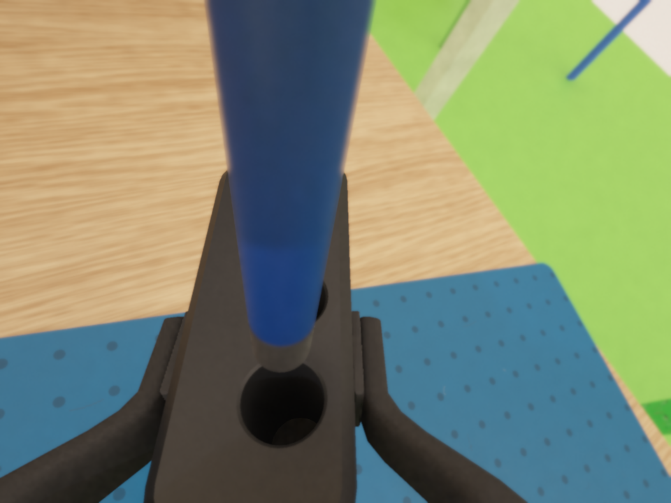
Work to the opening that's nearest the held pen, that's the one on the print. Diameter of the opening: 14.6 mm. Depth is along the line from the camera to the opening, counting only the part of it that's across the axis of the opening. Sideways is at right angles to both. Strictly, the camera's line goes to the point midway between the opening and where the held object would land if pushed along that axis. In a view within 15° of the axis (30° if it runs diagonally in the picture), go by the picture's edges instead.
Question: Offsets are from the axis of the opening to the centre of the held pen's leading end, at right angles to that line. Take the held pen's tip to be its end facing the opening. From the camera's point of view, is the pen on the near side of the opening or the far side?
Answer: The far side.
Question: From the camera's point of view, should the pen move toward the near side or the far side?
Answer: Toward the near side.
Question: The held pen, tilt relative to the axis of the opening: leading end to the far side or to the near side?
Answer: far side
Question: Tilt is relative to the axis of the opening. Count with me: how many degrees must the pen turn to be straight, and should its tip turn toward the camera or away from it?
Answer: 4 degrees, toward the camera.
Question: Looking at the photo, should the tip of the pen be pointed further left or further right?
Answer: It should be pointed further right.
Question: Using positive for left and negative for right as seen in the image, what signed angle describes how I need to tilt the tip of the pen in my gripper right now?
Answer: -6°
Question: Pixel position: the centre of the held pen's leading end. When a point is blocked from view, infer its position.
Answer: (281, 345)
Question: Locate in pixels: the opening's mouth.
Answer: (282, 398)
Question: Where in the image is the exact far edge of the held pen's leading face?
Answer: (275, 325)
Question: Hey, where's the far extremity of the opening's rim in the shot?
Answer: (271, 360)
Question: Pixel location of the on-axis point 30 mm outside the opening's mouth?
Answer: (254, 319)
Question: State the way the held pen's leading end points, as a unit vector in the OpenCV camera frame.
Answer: [-0.12, 0.56, 0.82]
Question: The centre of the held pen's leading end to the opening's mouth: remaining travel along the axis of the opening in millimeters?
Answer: 7 mm
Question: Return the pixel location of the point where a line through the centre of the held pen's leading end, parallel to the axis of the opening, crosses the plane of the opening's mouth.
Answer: (285, 360)
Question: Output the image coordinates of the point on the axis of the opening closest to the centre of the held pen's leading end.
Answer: (277, 386)
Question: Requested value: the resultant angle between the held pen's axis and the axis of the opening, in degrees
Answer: 7°
